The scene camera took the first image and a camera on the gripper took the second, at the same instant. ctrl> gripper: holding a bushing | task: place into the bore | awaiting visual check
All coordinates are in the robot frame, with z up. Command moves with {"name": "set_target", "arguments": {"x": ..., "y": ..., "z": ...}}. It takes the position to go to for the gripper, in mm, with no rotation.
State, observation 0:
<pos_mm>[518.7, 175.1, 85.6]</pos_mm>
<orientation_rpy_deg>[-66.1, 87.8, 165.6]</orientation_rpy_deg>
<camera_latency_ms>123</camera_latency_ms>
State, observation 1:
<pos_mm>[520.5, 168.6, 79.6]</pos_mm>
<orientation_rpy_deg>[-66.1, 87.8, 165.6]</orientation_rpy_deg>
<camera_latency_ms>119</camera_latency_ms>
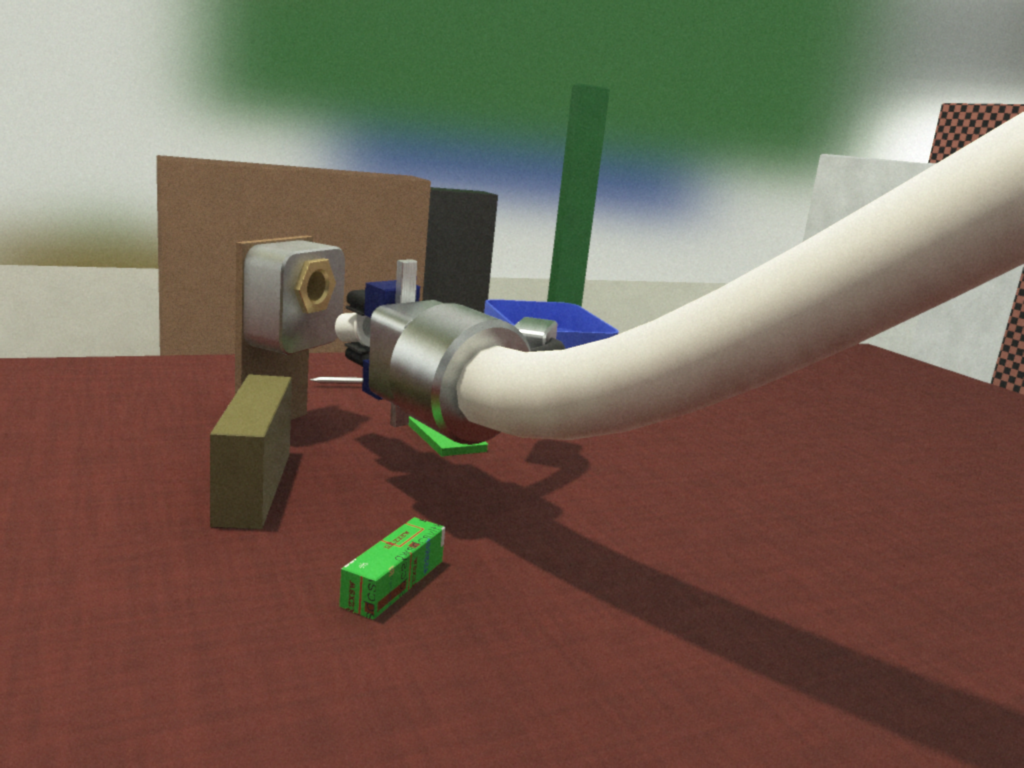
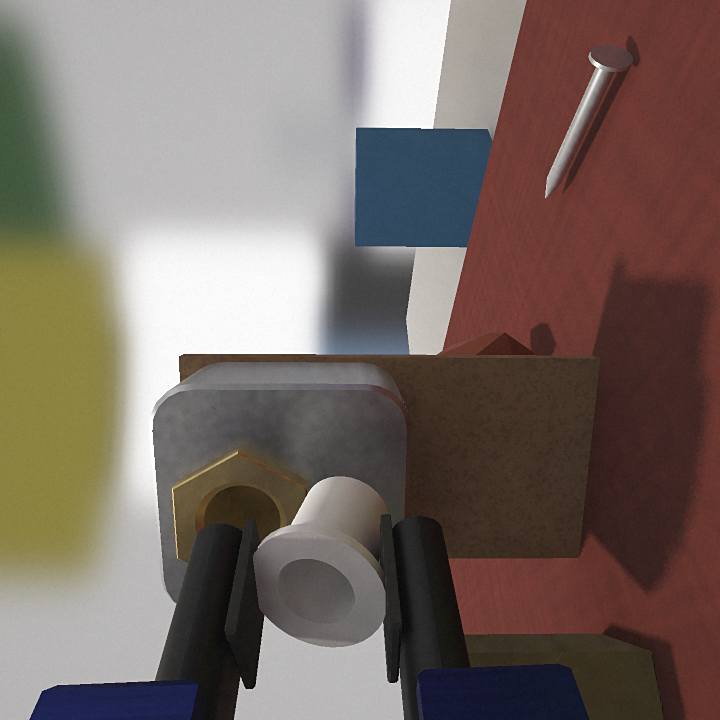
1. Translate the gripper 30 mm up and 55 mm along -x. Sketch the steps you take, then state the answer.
Now at [520.5, 168.6, 79.6]
Move by [-55.0, 0.0, 30.0]
x: 520.5 - 55.0 = 465.5
y: 168.6 + 0.0 = 168.6
z: 79.6 + 30.0 = 109.6
Answer: {"name": "set_target", "arguments": {"x": 465.5, "y": 168.6, "z": 109.6}}
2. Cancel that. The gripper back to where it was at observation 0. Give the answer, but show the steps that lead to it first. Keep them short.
Now at [520.5, 168.6, 79.6]
Move by [-1.8, 6.5, 6.0]
x: 520.5 - 1.8 = 518.7
y: 168.6 + 6.5 = 175.1
z: 79.6 + 6.0 = 85.6
Answer: {"name": "set_target", "arguments": {"x": 518.7, "y": 175.1, "z": 85.6}}
